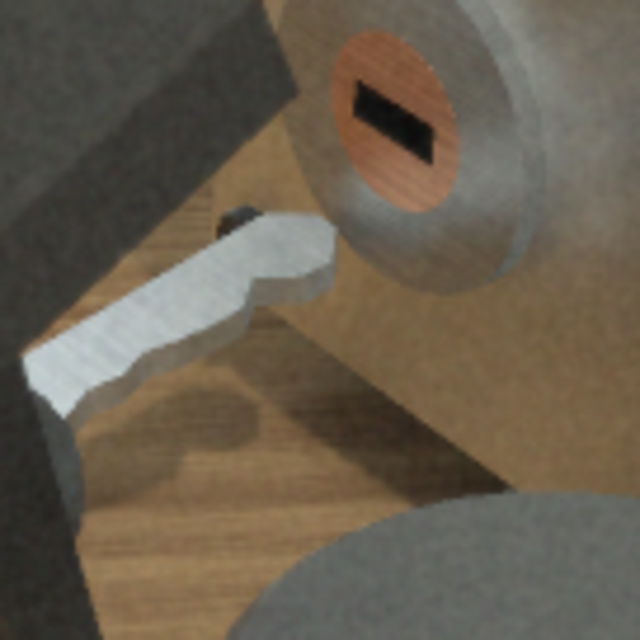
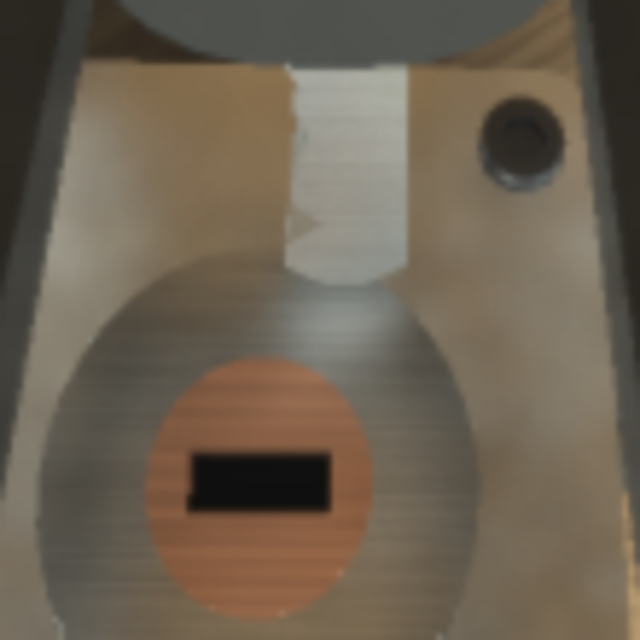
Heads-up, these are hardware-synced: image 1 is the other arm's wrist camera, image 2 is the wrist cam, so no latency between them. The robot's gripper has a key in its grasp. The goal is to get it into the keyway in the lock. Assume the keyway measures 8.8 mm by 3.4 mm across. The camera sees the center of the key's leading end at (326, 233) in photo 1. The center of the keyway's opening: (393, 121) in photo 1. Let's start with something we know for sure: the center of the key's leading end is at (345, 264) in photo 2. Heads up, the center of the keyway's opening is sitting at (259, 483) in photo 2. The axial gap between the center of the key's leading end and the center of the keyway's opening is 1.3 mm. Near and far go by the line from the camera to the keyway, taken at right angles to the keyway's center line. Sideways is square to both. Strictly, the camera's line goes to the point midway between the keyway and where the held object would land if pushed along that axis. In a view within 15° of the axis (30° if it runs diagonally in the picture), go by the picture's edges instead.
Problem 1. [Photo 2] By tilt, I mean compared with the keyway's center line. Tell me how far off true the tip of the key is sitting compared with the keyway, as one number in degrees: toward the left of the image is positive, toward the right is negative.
-3°
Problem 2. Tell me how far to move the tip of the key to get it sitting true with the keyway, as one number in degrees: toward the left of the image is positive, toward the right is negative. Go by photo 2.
3°
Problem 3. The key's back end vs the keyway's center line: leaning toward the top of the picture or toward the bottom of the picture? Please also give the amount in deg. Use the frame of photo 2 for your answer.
Up, 8°
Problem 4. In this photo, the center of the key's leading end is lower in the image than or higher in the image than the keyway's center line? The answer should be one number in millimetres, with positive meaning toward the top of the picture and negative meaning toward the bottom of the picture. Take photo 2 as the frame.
12
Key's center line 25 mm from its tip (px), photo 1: (71, 389)
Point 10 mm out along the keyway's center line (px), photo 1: (288, 163)
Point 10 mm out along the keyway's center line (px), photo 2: (260, 442)
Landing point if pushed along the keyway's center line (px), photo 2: (344, 271)
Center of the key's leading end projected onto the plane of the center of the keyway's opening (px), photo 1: (338, 228)
